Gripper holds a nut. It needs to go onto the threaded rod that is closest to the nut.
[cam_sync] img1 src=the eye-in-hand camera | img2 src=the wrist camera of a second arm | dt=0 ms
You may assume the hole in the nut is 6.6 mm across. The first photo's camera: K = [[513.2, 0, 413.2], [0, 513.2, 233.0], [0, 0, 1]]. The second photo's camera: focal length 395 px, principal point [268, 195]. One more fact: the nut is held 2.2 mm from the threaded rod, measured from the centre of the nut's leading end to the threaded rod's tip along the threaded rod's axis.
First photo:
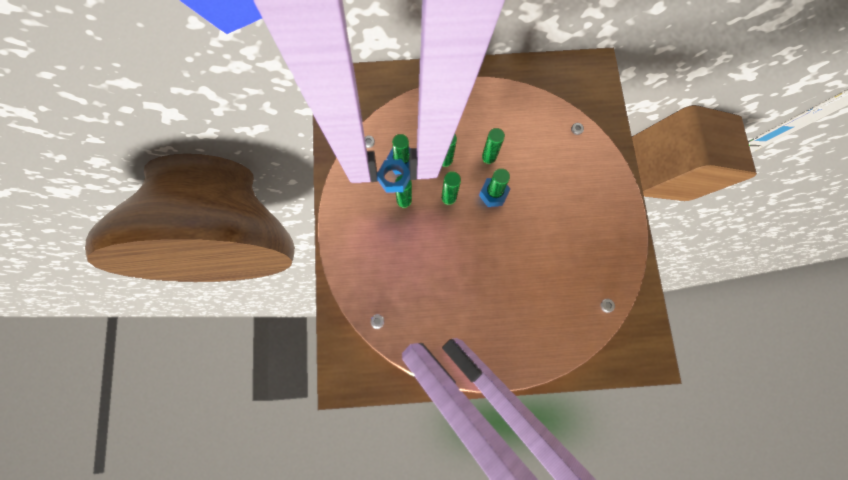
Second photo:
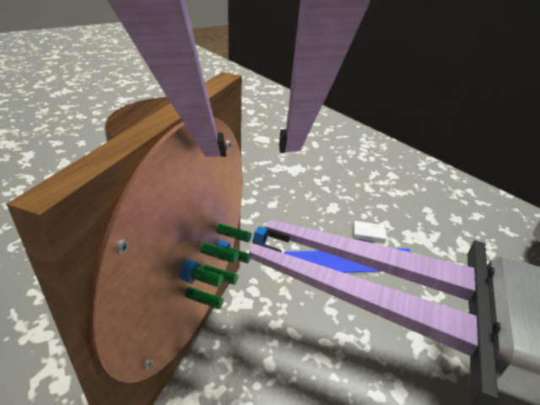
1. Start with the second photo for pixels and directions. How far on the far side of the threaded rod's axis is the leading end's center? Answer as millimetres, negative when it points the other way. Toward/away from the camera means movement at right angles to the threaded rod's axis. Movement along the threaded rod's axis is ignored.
+2.5
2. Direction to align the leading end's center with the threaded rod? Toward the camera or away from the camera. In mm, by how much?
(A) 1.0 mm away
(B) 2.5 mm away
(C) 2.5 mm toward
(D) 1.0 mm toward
C
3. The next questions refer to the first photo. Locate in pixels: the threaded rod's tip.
[403, 182]
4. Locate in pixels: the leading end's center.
[393, 179]
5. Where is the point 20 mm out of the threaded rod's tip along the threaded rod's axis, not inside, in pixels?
[402, 157]
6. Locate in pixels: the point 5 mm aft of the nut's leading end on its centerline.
[393, 173]
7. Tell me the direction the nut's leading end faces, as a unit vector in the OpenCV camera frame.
[-0.01, 0.30, 0.95]
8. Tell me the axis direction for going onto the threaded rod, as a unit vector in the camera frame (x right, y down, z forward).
[0.00, 0.27, 0.96]
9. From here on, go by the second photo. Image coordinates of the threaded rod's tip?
[249, 237]
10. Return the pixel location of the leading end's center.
[255, 235]
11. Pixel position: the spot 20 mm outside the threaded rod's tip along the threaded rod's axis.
[285, 248]
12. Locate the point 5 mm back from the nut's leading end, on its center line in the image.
[264, 238]
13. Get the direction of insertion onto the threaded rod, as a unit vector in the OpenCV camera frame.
[-0.93, -0.24, 0.27]
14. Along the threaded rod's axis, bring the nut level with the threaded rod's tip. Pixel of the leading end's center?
[252, 234]
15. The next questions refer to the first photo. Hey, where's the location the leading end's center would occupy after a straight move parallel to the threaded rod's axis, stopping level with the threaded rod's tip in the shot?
[394, 181]
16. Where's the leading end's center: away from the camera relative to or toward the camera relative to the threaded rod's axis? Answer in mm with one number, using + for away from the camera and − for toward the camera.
+0.4
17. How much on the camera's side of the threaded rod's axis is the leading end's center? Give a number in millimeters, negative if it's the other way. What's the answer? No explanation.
-0.4
